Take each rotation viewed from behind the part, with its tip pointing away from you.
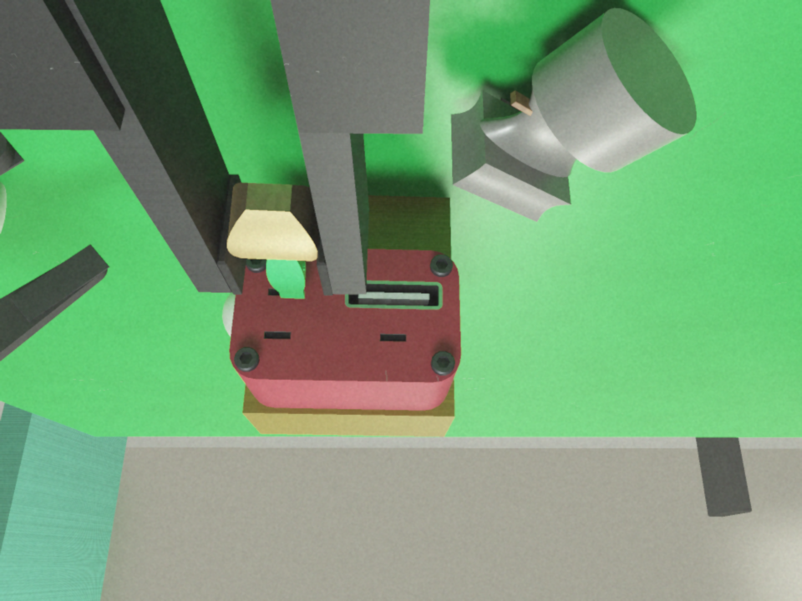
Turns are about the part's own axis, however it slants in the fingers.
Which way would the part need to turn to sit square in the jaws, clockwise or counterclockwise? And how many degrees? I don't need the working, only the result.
0 degrees
